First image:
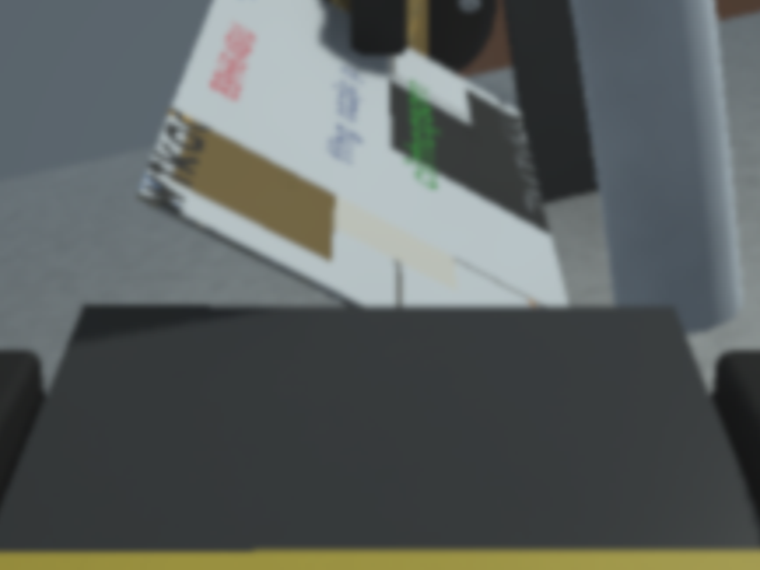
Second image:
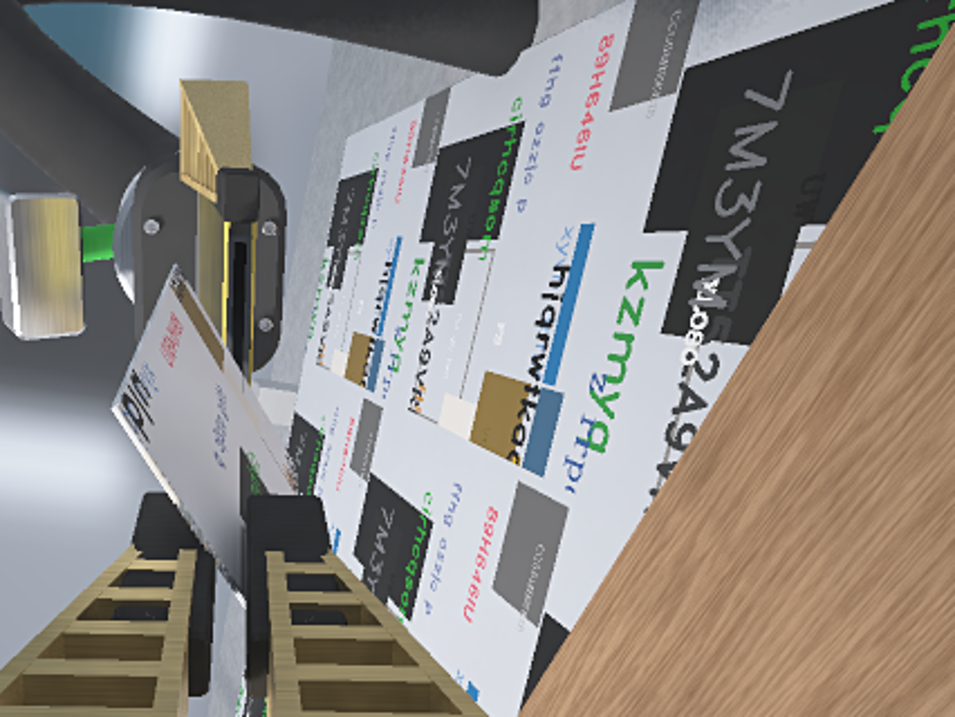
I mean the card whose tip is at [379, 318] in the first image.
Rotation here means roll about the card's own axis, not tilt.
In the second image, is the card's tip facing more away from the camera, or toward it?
Away
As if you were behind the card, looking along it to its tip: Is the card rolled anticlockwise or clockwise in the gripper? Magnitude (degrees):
Anticlockwise, 31°
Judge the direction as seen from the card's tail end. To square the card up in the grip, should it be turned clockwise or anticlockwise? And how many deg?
Clockwise, 31°
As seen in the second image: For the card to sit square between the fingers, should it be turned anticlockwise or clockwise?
Clockwise
